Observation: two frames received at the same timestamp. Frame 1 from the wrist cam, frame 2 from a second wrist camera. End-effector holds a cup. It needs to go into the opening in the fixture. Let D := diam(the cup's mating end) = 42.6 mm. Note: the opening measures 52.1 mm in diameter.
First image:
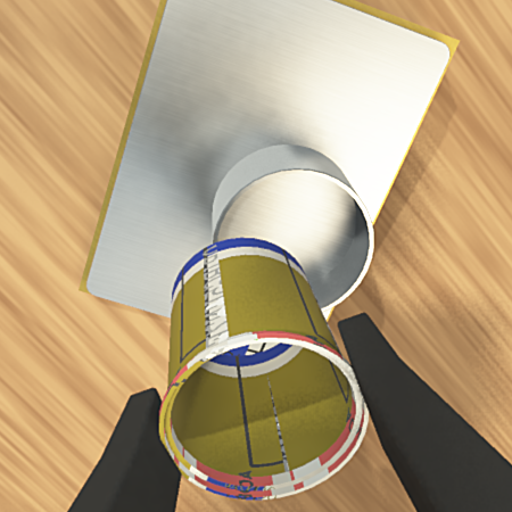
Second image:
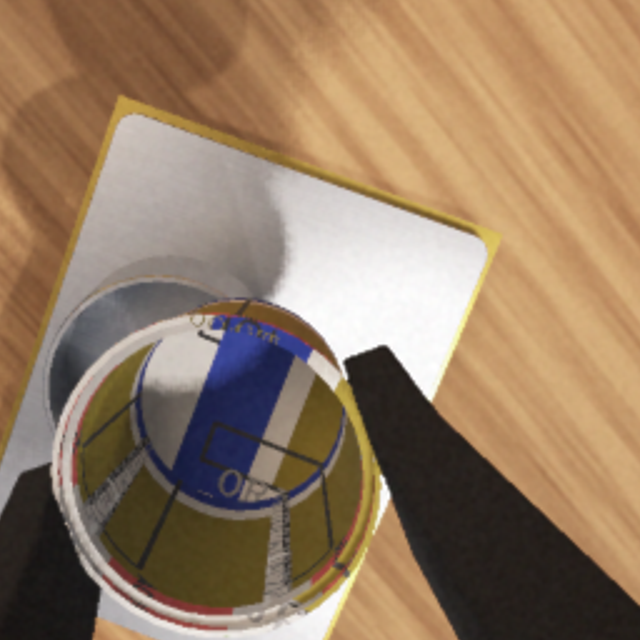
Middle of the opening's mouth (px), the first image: [293, 248]
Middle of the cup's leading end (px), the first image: [240, 300]
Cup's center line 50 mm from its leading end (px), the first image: [260, 405]
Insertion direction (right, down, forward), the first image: [0.00, -0.43, 0.90]
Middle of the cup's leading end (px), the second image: [240, 402]
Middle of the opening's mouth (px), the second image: [159, 393]
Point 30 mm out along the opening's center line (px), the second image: [145, 432]
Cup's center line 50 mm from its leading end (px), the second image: [217, 466]
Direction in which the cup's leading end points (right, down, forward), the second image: [0.16, -0.11, 0.98]
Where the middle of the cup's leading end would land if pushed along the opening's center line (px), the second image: [242, 370]
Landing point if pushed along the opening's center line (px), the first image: [237, 264]
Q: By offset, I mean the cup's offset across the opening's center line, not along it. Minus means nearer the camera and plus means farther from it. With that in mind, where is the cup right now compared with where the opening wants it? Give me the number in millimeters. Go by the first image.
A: +2.1 mm
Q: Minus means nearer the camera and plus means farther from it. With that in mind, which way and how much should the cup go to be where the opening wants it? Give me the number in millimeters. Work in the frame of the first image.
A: -2.1 mm
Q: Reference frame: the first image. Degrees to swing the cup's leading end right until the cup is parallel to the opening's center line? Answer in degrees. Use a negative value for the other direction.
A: 2
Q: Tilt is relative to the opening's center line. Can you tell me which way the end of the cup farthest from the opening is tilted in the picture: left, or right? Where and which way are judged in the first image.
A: Right
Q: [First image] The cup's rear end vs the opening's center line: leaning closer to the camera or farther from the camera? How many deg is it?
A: Farther, 5°
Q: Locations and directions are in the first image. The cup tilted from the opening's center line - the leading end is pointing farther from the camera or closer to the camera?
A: Closer
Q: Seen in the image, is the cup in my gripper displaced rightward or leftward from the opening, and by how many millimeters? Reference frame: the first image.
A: Leftward, 19.8 mm
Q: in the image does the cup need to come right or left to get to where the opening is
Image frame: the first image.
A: right
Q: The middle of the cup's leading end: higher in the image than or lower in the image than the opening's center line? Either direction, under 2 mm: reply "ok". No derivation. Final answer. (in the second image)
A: Higher
